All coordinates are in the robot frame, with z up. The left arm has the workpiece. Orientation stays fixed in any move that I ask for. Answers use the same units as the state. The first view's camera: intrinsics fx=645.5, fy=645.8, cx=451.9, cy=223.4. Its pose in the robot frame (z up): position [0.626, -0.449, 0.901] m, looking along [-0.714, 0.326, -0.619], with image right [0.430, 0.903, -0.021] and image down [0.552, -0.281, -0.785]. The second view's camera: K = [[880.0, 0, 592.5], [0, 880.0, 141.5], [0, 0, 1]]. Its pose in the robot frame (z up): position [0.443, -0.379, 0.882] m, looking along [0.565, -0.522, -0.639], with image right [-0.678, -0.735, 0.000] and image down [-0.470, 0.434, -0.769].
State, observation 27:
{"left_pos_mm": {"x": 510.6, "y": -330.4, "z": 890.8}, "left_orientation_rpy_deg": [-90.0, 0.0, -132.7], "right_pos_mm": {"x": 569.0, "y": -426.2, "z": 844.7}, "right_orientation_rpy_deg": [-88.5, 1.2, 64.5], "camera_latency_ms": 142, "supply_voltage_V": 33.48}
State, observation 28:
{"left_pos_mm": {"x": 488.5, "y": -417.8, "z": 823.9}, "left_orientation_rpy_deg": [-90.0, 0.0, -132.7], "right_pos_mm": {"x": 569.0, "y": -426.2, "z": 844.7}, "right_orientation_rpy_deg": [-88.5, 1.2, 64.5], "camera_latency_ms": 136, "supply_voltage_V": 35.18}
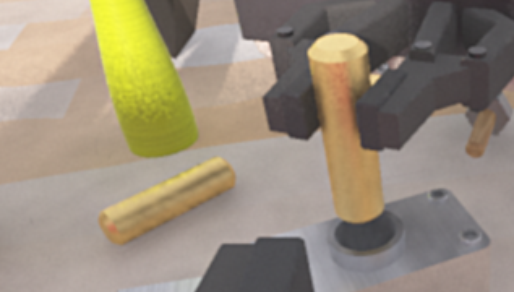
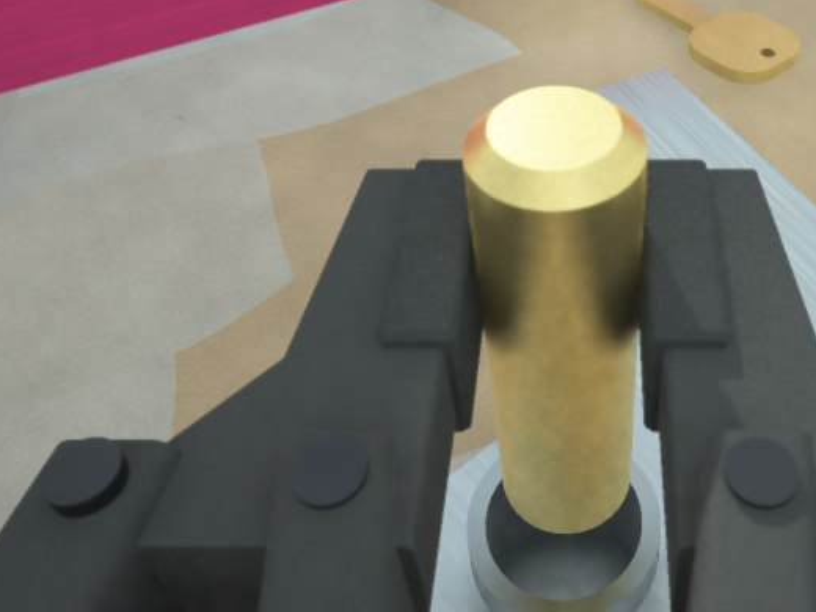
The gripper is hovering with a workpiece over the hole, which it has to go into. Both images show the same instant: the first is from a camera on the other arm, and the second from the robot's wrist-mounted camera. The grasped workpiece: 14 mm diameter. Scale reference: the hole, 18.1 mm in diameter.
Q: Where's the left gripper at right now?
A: {"x": 488.5, "y": -417.8, "z": 823.9}
